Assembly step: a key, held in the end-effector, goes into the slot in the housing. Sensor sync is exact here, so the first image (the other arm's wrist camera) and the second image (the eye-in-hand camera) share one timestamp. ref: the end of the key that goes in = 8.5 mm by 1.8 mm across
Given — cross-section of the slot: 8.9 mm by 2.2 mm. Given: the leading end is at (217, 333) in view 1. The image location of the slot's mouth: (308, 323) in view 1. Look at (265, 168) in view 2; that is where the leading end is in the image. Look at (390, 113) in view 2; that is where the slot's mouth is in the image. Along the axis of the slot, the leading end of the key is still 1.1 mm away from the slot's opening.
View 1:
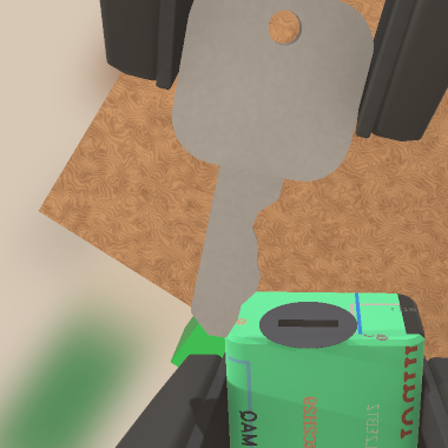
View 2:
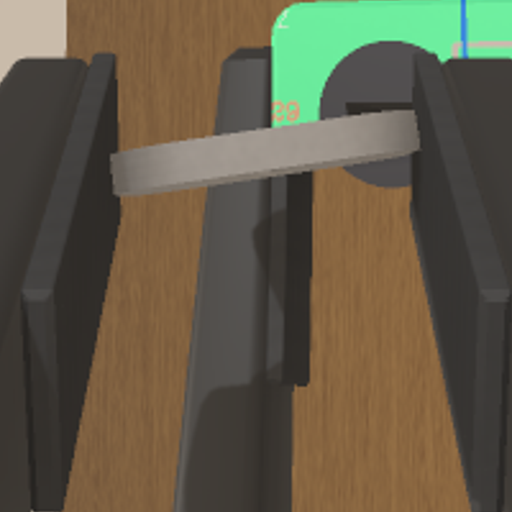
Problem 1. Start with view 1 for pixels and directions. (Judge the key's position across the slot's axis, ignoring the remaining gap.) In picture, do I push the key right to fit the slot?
Yes
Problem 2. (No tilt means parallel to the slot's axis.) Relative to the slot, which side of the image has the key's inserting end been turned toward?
Left
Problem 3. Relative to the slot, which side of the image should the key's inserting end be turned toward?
Right
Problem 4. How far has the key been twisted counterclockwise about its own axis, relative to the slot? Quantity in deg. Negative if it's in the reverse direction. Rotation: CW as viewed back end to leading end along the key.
8
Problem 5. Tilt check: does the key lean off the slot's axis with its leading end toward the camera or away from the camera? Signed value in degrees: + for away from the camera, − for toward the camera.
-1
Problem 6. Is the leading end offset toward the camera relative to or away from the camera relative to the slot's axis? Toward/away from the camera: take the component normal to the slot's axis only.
Toward
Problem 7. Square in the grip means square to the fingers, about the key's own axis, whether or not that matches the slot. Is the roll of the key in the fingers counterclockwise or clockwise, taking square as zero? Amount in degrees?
8 degrees counterclockwise
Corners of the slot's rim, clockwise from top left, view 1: (278, 319), (338, 320), (338, 327), (277, 326)
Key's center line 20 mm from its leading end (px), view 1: (246, 198)
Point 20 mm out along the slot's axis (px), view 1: (308, 193)
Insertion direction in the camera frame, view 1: [0.00, 0.94, 0.35]
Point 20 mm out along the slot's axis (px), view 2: (355, 108)
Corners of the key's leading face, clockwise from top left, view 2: (251, 161), (276, 157), (279, 175), (254, 179)
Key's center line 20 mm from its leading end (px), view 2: (265, 161)
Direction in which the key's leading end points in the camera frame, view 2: [0.02, 0.23, 0.97]
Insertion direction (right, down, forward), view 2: [0.25, 0.18, 0.95]
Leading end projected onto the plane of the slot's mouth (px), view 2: (267, 168)
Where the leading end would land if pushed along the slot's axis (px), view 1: (217, 340)
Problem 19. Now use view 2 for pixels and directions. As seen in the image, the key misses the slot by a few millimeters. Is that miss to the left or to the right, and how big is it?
To the left, 13 mm
